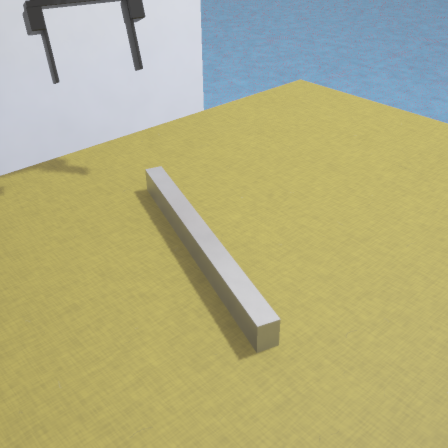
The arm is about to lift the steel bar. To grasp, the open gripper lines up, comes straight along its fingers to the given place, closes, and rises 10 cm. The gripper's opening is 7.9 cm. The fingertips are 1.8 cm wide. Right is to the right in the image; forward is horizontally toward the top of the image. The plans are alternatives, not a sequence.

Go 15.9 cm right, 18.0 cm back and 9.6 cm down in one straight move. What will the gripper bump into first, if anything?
The steel bar

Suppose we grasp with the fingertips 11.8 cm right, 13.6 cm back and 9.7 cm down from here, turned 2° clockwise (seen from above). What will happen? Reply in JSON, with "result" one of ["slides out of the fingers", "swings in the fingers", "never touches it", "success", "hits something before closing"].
{"result": "success"}

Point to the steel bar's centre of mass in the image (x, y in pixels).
[199, 240]
